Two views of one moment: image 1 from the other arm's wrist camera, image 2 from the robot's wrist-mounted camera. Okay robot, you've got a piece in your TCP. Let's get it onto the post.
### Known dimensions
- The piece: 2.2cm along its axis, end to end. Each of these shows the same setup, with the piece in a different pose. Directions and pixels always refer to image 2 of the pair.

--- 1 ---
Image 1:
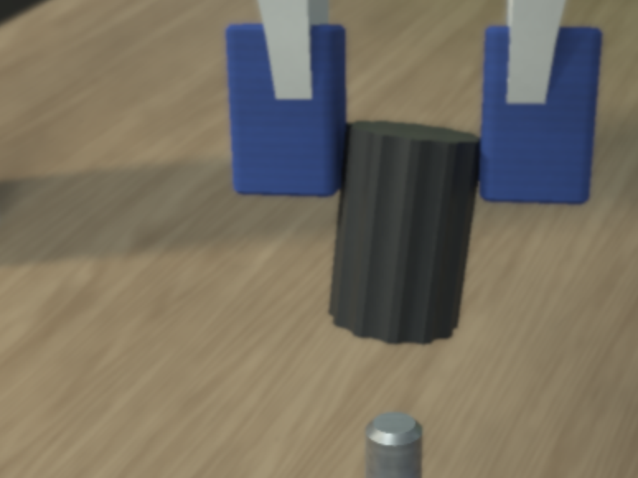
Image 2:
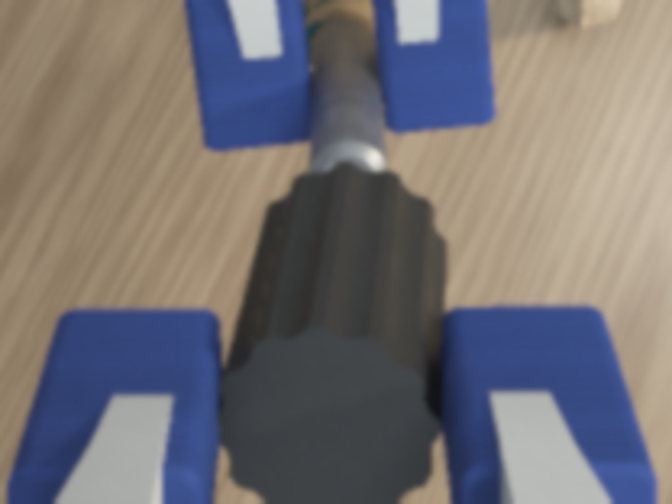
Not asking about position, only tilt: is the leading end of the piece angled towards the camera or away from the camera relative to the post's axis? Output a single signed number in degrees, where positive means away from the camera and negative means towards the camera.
-3.2
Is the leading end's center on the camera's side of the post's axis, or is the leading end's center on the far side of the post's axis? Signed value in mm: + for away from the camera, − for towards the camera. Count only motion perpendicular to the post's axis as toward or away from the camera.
-1
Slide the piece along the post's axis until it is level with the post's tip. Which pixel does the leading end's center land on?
[349, 170]

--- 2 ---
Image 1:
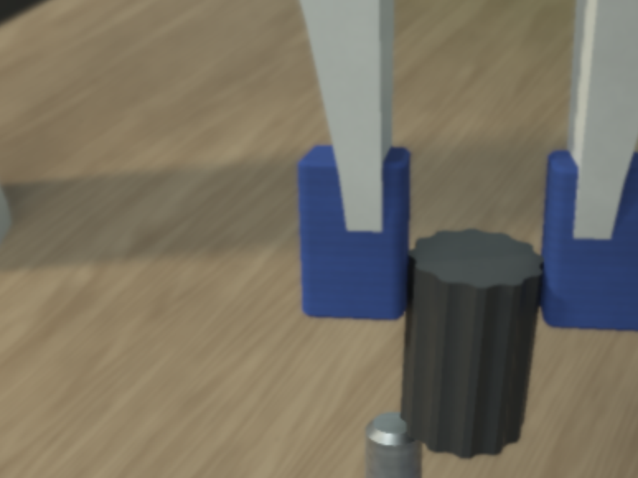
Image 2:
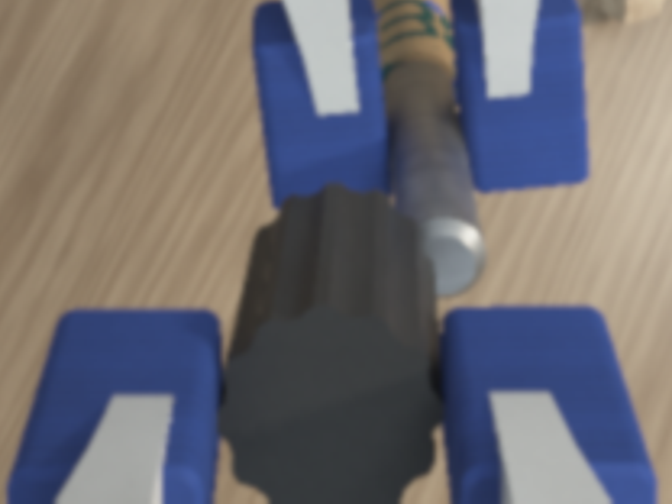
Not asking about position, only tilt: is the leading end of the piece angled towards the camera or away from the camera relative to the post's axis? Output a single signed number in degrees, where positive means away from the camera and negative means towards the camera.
6.6
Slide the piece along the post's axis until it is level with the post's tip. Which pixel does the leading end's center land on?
[340, 267]

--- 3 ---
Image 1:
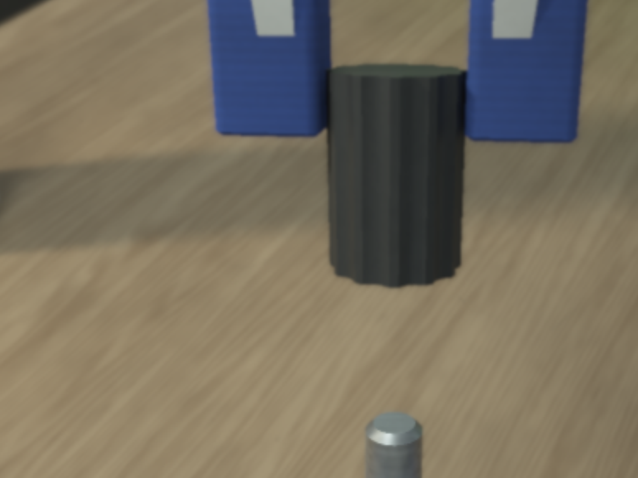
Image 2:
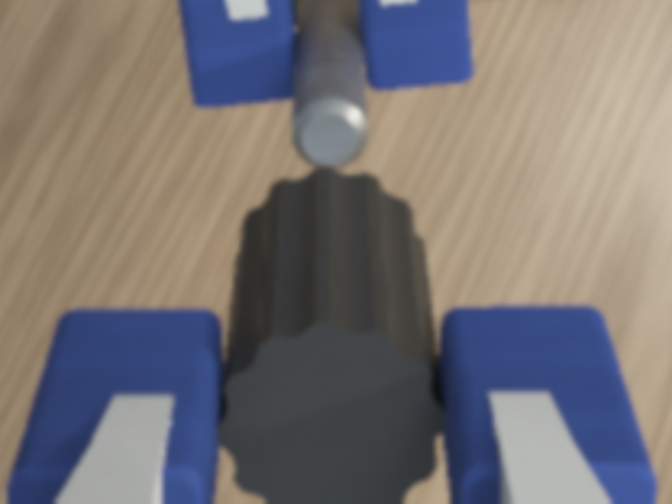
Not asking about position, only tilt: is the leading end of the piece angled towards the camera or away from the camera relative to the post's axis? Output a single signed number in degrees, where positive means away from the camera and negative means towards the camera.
0.0
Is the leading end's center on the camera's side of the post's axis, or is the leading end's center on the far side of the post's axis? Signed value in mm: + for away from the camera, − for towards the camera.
0
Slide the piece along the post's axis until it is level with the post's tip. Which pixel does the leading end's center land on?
[329, 138]

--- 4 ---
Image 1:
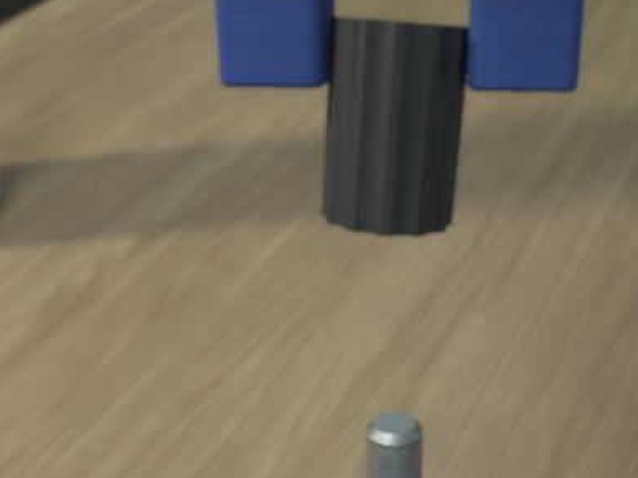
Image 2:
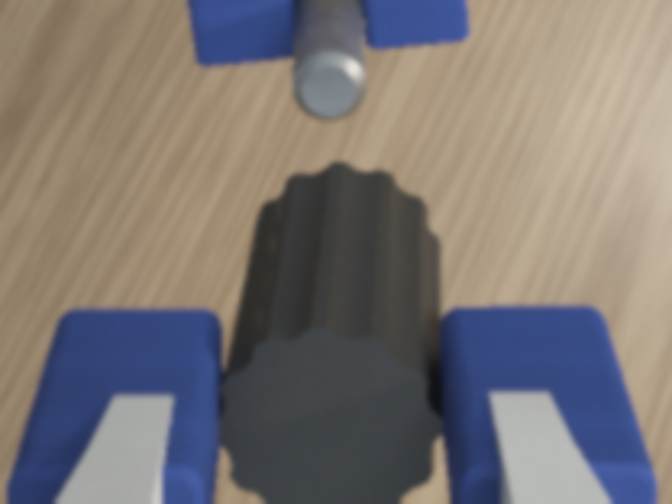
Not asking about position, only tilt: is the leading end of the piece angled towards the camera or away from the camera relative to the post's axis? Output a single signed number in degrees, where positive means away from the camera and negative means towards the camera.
-1.8
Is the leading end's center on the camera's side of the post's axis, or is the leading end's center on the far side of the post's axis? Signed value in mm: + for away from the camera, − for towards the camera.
2
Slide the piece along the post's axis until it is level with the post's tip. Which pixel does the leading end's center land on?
[341, 111]

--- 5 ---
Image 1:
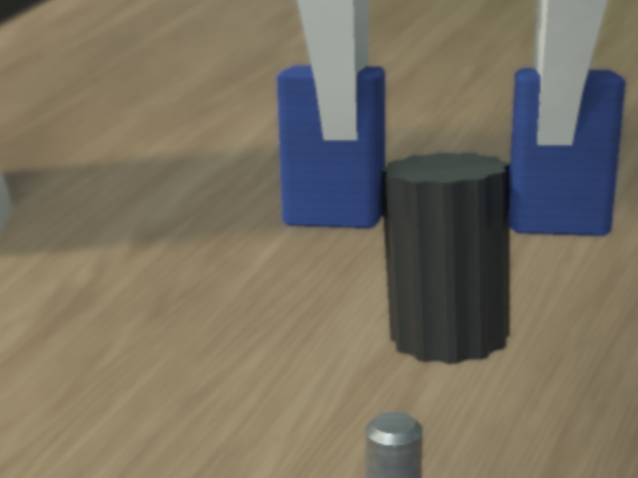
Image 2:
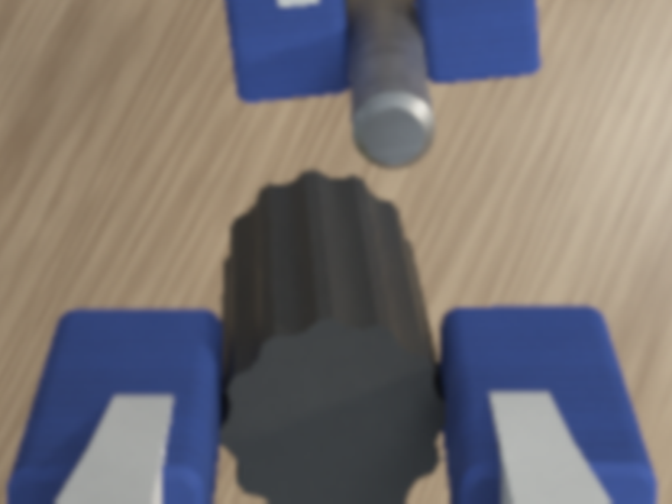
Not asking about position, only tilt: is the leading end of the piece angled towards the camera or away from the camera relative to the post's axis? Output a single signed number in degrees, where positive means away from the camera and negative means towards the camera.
1.3
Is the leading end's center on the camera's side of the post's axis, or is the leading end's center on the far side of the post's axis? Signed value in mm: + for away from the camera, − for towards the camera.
6
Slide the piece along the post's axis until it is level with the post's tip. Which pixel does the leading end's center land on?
[318, 202]

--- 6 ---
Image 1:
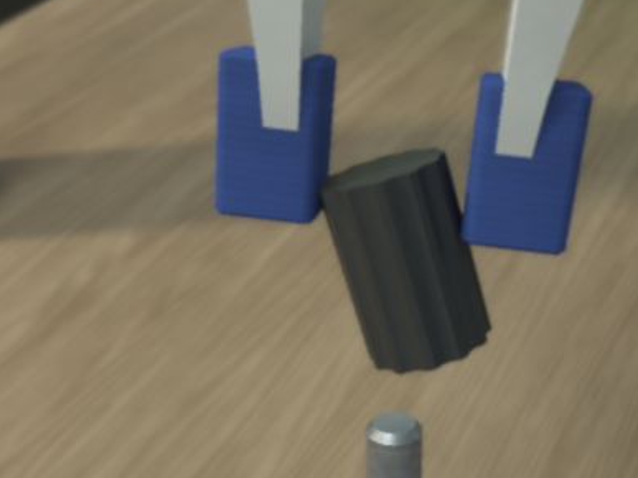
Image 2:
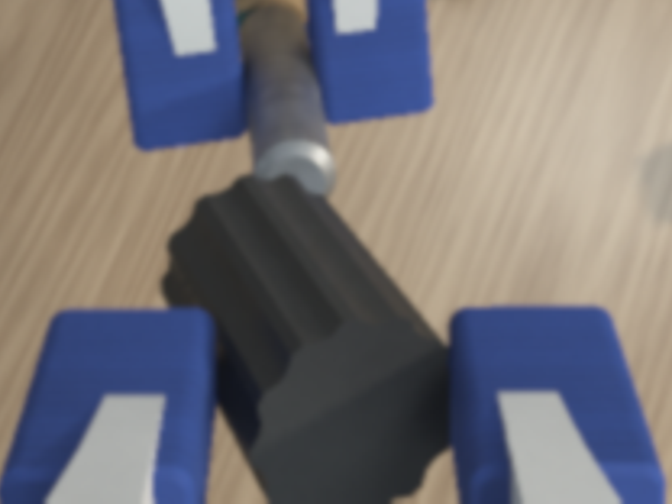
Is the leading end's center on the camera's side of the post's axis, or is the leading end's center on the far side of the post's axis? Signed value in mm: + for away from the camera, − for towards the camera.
1
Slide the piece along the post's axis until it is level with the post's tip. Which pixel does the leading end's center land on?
[246, 198]
